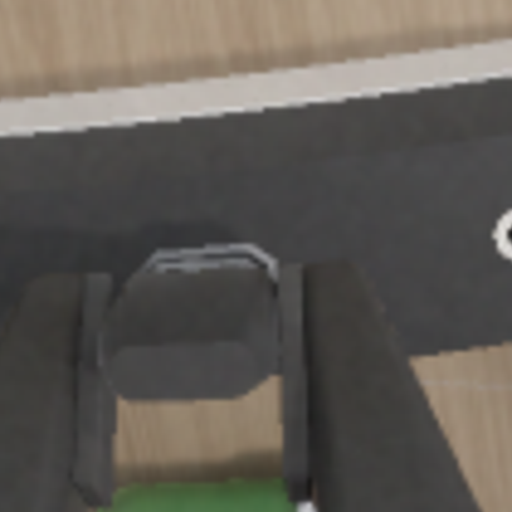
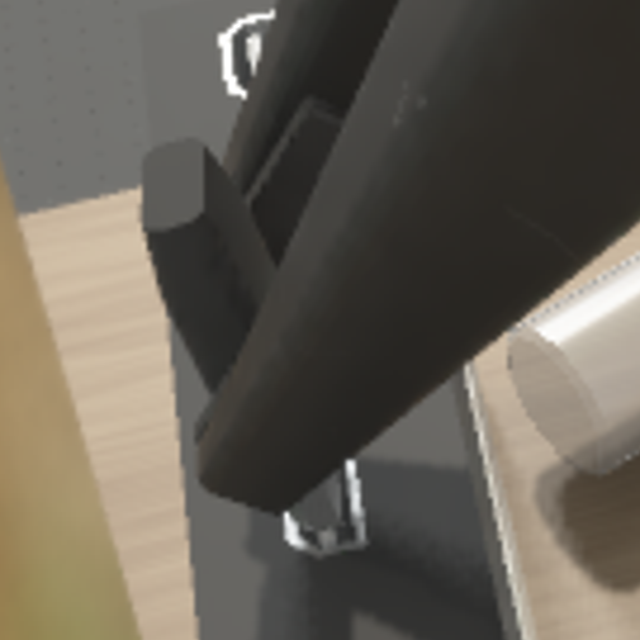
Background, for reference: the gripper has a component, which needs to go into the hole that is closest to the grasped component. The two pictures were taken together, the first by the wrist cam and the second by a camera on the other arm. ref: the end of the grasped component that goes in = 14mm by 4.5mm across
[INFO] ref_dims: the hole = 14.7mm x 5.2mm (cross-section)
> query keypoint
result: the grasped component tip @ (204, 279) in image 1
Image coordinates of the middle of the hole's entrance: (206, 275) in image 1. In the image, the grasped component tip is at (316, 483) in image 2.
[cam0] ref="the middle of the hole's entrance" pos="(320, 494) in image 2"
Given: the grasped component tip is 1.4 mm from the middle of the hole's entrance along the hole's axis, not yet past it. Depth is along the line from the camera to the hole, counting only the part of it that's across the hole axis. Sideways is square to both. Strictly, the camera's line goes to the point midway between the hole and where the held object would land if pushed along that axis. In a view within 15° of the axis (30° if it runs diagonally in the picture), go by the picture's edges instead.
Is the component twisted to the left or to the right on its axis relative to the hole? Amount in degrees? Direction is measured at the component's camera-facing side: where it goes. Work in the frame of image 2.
Left, 3°
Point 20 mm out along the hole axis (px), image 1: (190, 342)
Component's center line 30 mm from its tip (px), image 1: (185, 359)
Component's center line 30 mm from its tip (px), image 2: (190, 220)
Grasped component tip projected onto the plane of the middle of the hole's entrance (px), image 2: (320, 494)
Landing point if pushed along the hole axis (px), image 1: (205, 275)
